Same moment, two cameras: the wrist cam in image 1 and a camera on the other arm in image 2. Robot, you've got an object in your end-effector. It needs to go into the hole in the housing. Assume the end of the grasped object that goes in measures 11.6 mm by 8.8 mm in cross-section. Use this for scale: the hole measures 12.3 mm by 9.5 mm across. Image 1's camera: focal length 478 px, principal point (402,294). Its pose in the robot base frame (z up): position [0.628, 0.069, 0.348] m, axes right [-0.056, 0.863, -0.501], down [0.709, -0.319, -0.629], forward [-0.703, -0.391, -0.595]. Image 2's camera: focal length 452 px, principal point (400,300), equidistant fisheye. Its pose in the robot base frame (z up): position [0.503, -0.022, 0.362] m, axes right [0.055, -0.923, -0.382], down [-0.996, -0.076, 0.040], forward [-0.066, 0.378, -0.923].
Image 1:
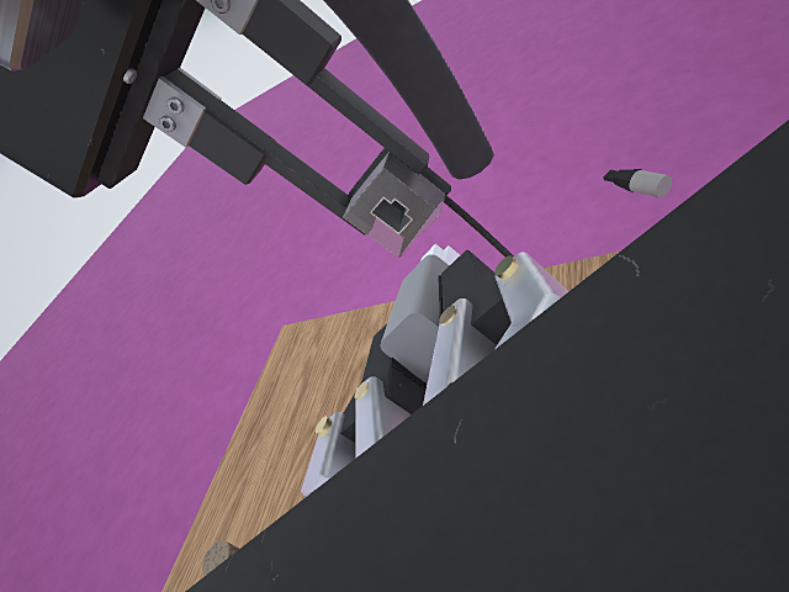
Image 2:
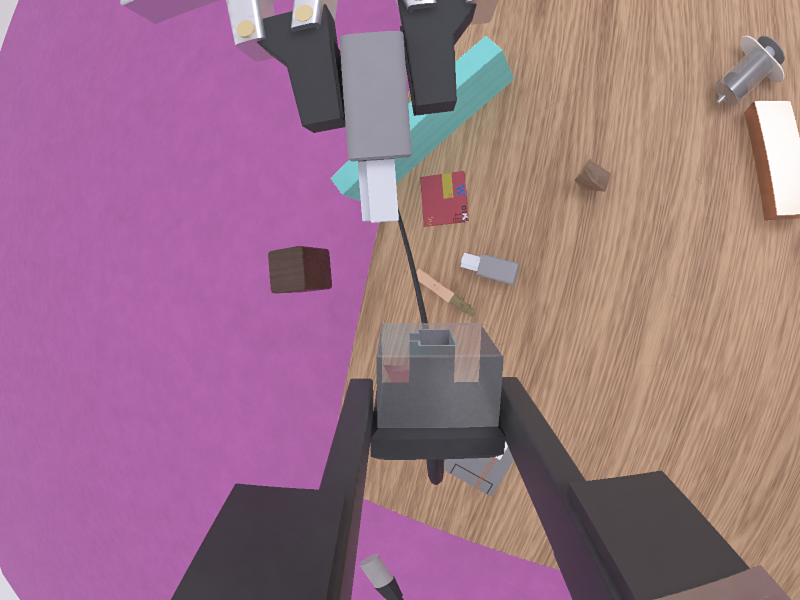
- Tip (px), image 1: (443,262)
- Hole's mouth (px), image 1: (391,215)
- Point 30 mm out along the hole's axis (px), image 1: (377,263)
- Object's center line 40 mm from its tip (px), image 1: (426,337)
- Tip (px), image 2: (385,218)
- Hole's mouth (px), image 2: (435,337)
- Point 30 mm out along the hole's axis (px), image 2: (437,201)
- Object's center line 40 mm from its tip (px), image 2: (373,60)
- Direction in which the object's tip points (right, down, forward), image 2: [0.07, 0.95, 0.30]
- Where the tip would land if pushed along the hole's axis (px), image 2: (385,319)
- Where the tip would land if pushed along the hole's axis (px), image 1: (447,221)
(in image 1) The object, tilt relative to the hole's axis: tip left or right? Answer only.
Right
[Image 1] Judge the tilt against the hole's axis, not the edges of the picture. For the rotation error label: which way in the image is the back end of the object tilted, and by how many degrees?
Left, 4°
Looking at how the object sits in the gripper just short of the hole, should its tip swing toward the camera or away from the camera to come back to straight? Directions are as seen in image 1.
Its tip should swing 6° toward the camera.
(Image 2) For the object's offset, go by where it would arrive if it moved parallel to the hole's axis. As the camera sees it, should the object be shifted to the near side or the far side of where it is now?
the near side
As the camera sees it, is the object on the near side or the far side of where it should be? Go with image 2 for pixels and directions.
the far side
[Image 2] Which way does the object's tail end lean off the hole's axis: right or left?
Left
